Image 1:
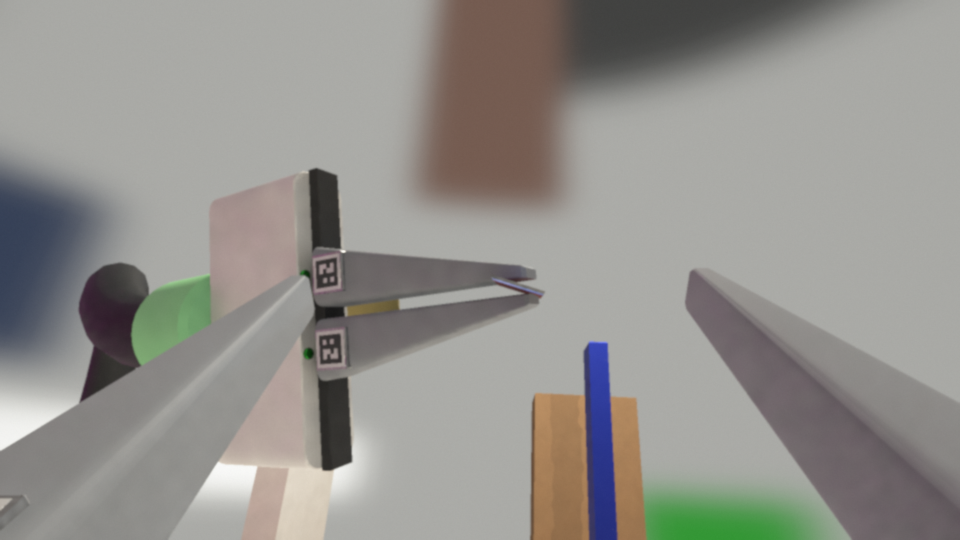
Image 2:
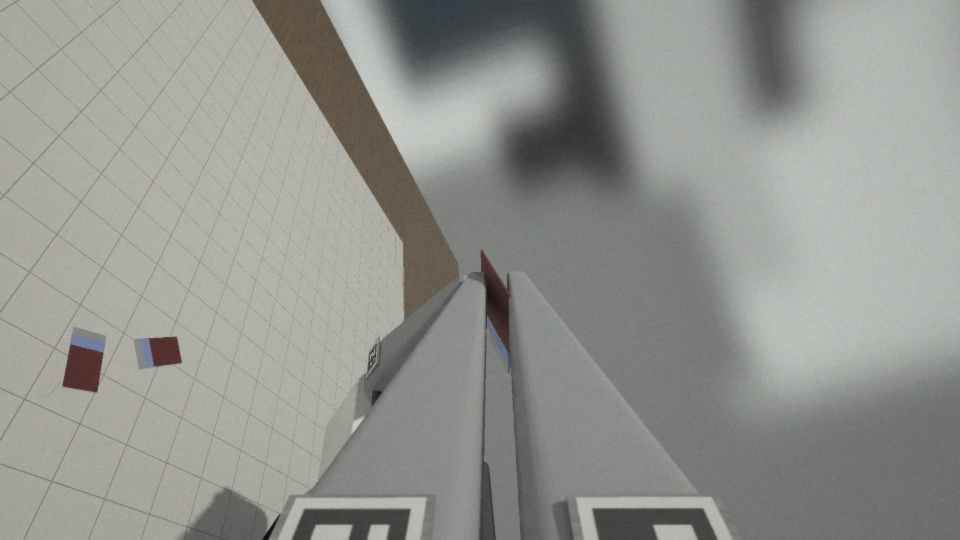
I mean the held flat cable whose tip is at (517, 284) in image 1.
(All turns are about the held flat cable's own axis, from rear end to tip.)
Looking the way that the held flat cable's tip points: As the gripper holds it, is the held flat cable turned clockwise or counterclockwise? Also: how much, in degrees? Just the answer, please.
23 deg counterclockwise
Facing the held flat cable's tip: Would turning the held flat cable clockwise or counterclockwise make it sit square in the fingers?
counterclockwise
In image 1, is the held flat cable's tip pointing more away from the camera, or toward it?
toward
